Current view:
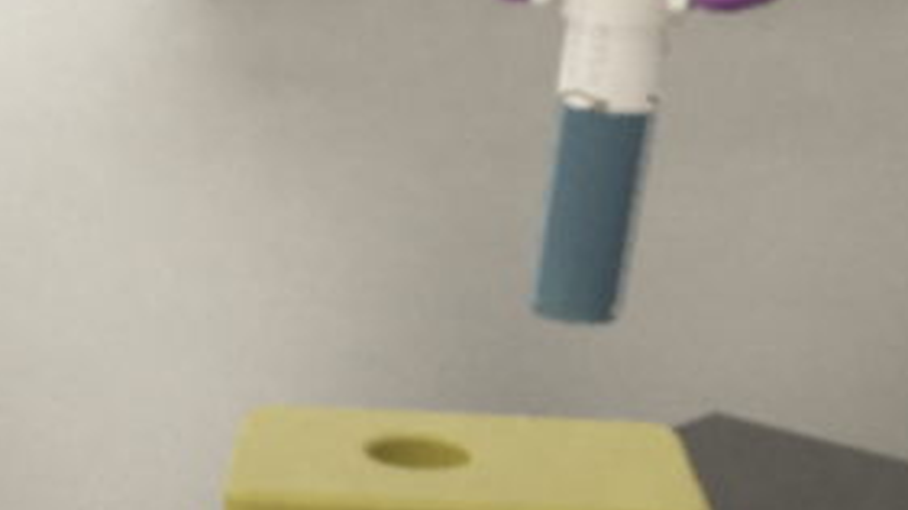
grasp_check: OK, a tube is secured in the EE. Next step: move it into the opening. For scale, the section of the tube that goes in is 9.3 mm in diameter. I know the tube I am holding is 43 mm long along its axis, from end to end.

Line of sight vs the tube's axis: 76.3°
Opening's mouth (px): (418, 450)
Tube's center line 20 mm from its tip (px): (606, 112)
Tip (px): (573, 313)

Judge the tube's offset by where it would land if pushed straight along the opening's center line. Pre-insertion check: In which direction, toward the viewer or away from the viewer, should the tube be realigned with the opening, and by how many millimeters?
Toward the viewer, 6.7 mm

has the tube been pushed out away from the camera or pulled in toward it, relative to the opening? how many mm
pushed out away from the camera, 6.7 mm
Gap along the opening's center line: 13.3 mm
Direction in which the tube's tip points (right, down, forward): [-0.06, 0.92, 0.38]
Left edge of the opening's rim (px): (366, 446)
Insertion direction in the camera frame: [0.00, 0.93, 0.37]
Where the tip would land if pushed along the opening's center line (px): (560, 439)
